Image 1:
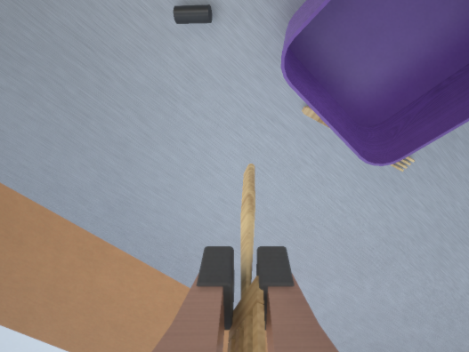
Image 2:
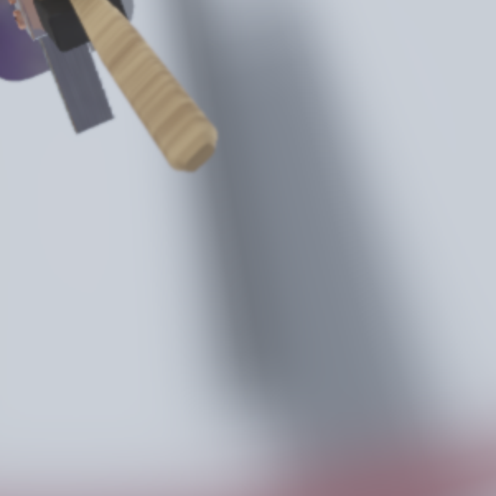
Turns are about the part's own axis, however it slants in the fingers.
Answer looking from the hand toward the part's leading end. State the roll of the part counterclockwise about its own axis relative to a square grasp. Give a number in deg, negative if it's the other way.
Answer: -26.2
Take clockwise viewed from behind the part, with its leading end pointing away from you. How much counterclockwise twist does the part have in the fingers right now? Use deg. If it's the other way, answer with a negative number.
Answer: -26.2
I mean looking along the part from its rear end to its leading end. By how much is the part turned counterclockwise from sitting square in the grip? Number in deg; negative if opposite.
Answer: -26.2
